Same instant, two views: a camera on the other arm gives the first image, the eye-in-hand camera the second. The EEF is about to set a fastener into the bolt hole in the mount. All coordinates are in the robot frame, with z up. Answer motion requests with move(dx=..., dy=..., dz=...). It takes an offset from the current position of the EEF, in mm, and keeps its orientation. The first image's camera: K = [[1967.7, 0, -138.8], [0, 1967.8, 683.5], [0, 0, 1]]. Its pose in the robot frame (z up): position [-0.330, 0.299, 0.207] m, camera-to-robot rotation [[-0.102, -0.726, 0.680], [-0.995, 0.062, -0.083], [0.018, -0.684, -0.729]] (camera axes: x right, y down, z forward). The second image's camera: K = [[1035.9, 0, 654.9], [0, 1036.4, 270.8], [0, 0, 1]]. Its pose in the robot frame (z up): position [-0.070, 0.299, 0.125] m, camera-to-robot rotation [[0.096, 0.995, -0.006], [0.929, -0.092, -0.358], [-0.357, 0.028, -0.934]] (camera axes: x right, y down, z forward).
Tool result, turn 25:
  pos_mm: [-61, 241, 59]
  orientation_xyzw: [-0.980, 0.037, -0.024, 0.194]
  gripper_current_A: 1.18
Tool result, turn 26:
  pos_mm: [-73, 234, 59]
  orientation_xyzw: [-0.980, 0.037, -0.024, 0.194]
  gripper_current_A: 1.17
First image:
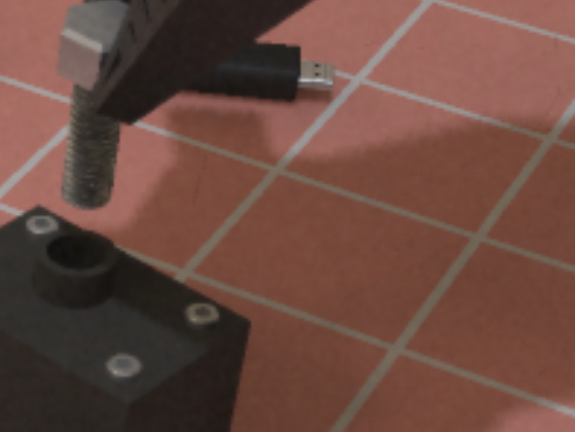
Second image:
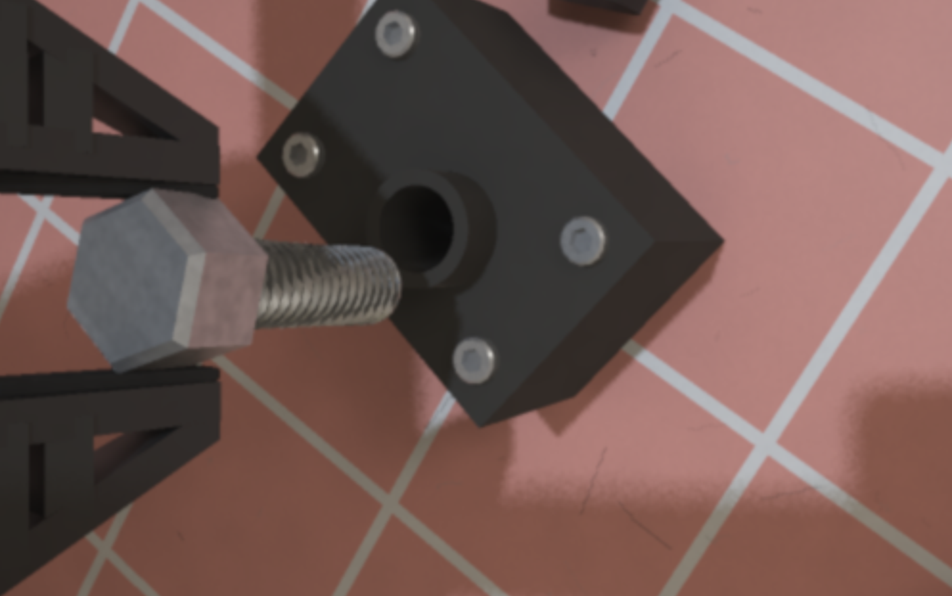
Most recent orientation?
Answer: [-0.980, 0.037, -0.024, 0.194]
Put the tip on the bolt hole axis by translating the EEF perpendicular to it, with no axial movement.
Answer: move(dx=-6, dy=2, dz=0)
